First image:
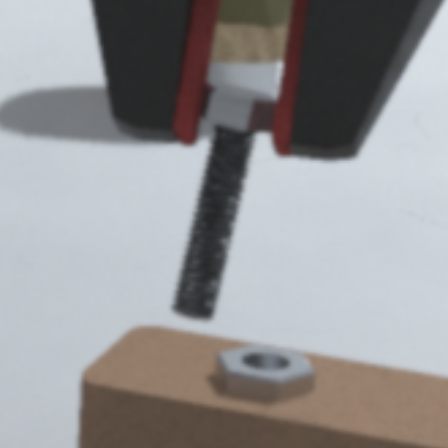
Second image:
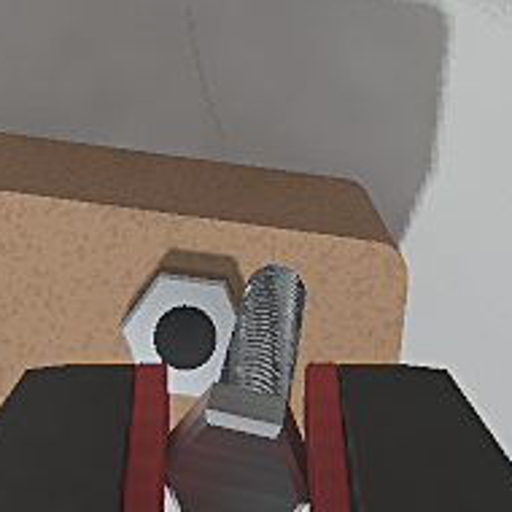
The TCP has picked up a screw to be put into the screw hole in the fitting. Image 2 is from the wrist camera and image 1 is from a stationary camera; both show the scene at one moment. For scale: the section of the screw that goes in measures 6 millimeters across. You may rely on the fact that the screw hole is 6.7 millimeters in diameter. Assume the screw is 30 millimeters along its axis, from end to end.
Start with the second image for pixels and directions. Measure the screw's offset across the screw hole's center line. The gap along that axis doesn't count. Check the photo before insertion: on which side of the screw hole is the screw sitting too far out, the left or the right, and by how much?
The right, 9.0 mm

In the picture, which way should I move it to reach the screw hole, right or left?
left

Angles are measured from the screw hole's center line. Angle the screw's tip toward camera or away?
away

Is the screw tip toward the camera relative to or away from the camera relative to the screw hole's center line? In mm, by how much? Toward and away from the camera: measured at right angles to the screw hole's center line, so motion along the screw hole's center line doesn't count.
toward, 7.4 mm

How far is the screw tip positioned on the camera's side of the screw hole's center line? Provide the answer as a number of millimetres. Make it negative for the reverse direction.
7.4
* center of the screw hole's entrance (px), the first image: (265, 361)
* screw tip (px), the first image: (192, 314)
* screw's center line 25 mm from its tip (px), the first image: (235, 128)
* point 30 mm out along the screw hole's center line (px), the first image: (283, 144)
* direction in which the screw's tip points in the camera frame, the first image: [-0.22, 0.95, 0.22]
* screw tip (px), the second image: (275, 292)
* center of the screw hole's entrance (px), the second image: (185, 337)
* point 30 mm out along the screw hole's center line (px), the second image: (165, 487)
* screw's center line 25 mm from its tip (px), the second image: (241, 445)
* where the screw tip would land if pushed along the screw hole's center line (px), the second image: (273, 267)
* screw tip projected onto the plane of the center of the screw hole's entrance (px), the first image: (188, 371)
